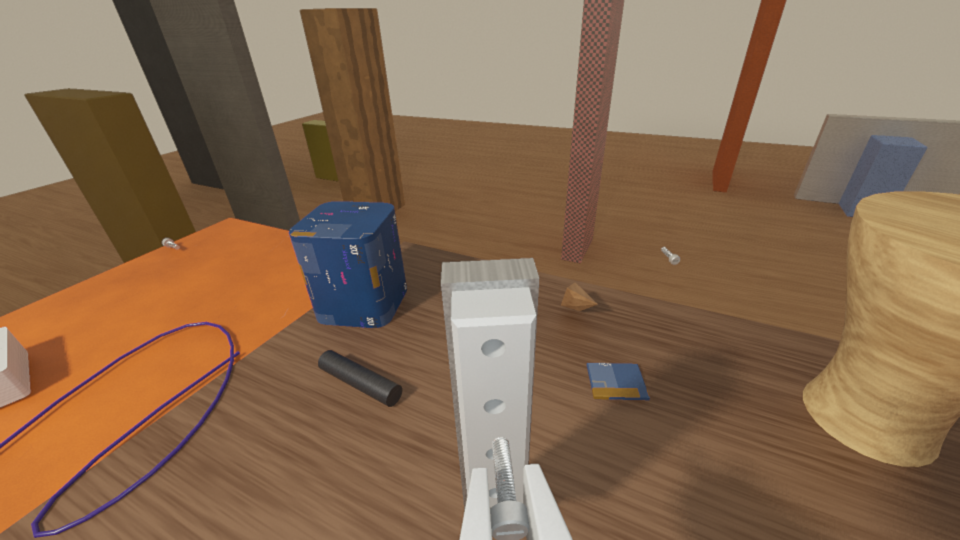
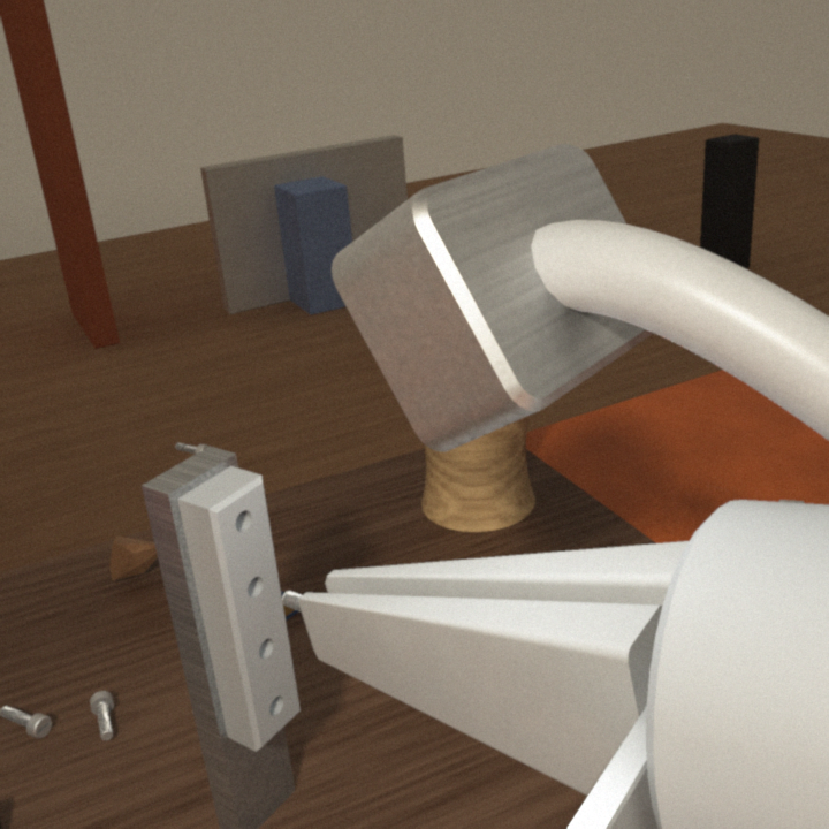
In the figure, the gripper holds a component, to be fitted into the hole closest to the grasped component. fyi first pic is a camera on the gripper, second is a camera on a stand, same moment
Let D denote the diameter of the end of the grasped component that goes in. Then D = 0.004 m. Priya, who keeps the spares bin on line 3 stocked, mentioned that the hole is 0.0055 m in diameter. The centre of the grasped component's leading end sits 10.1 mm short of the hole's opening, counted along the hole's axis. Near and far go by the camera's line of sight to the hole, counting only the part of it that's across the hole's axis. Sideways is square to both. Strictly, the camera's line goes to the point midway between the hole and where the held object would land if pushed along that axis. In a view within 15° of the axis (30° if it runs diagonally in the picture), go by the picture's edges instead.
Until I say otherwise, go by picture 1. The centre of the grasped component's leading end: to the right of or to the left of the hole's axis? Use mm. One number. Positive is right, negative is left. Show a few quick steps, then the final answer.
Tip at (500, 442), hole at (494, 406)
Gap along the axis ≈ 10.1 mm
Pushed straight in, it lands at (497, 406)
Its miss has a component of 2.4 px right
Scale that way ≈ 4.0 px/mm
Offset = 2.4 / 4.0 = 0.6 mm
So: 0.6
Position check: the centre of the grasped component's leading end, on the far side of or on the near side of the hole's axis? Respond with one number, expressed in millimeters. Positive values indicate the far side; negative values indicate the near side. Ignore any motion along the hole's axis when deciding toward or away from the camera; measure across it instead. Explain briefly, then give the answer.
Picture 1: tip at (500, 442), hole at (494, 406)
Picture 2: tip at (286, 597), hole at (255, 587)
Let g be the gap along the axis, d the offset away from picture 1's camera, and s the offset to the right in picture 1
s ≈ 0.6 mm
In picture 1 it looks 7.8 mm out along the axis: 0.77 g + 0.63 d = 7.8
In picture 2 it looks -0.4 mm across the axis (down is positive): 0.66 d - 0.75 s = -0.4
Solving: g = 10.1 mm, d = 0.1 mm
So: 0.1
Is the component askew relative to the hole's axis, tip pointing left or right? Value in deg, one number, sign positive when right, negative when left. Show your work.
Tip at (500, 442)
10 mm back along its center line: (505, 484)
If it were straight, that would be at (504, 484)
The difference has a component of 0.4 px right
At about 4.8 px/mm, that's 0.4 / 4.8 = 0.1 mm
Its tail end leans asin(0.1 / 10) = 1° that way, so its tip points left
So: -1
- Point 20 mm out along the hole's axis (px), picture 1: (501, 484)
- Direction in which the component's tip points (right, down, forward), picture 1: [-0.07, -0.54, 0.84]
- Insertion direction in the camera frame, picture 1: [-0.06, -0.54, 0.84]
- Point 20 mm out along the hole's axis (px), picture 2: (315, 610)
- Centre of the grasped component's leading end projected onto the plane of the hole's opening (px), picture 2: (257, 586)
